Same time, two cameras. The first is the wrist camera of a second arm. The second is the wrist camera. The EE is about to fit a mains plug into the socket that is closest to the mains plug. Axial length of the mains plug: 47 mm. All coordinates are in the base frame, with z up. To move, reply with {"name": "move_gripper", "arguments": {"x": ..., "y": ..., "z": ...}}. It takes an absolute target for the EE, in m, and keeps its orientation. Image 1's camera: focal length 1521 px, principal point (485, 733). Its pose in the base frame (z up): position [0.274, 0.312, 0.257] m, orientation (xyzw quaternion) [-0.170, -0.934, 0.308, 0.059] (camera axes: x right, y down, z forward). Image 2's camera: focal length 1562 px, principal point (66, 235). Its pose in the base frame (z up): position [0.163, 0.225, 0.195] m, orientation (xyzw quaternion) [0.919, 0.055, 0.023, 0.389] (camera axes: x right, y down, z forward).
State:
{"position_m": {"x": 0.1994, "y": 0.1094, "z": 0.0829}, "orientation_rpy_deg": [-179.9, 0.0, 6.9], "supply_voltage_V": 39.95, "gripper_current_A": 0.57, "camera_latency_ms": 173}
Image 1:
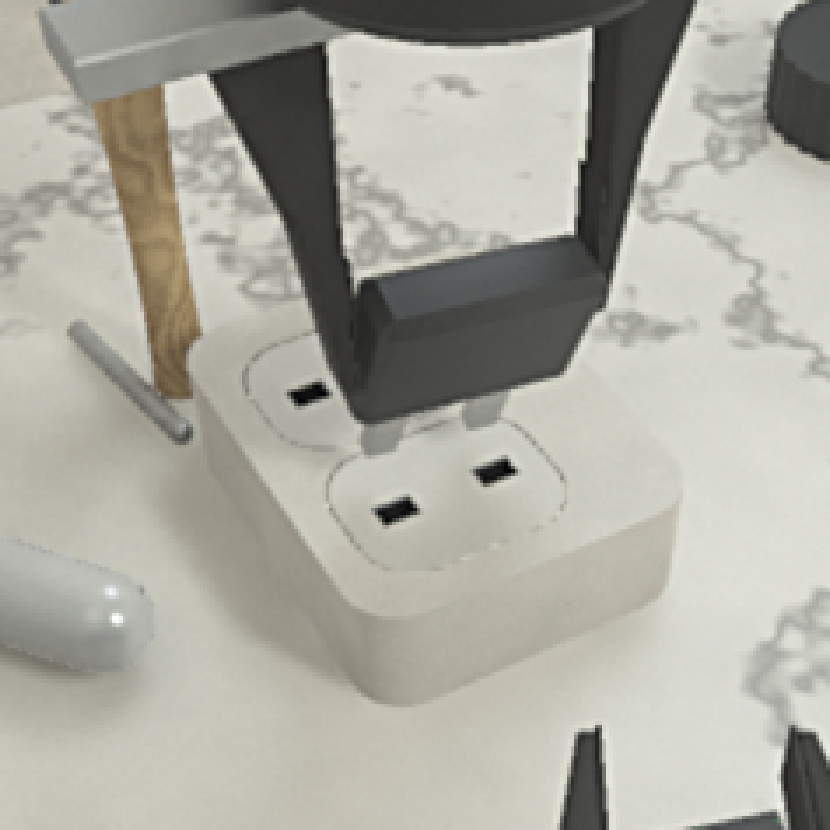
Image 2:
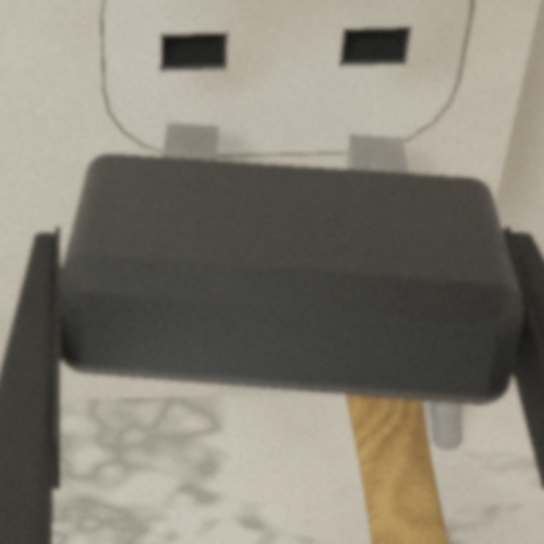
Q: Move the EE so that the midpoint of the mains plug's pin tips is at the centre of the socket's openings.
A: {"name": "move_gripper", "arguments": {"x": 0.1986, "y": 0.1174, "z": 0.0748}}
